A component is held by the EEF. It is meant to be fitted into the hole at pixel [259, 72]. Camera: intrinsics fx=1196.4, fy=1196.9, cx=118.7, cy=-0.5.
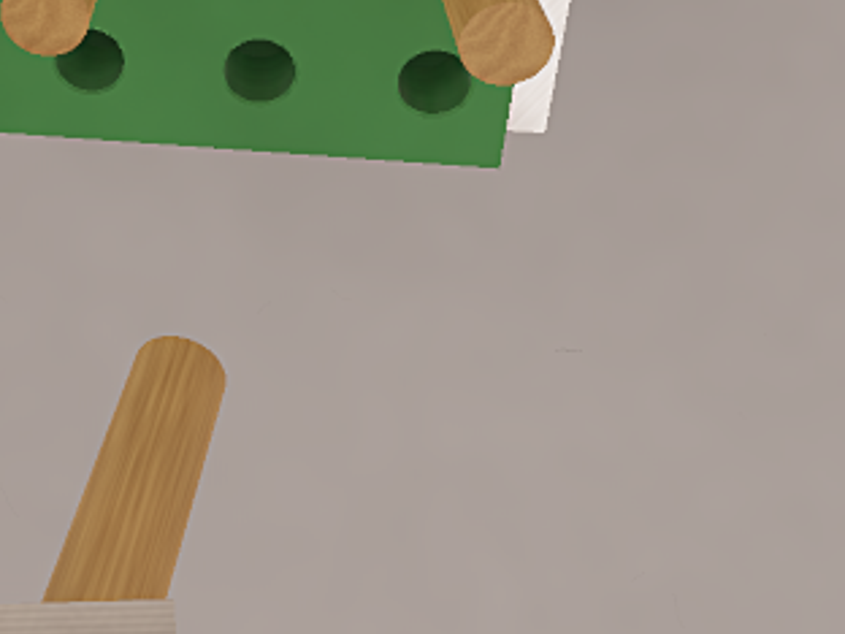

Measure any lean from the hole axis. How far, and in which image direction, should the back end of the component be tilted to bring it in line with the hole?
9° to the right

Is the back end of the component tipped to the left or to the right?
left

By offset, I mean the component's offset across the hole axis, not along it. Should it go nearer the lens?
Yes

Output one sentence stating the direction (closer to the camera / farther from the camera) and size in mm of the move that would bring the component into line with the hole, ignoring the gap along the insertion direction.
Move it 6 mm closer to the camera.

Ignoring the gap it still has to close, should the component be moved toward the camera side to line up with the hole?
Yes

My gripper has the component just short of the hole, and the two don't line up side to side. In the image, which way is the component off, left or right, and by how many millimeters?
Left, 7 mm

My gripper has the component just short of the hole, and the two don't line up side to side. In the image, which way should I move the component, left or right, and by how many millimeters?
Right, 7 mm

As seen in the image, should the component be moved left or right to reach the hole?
Right
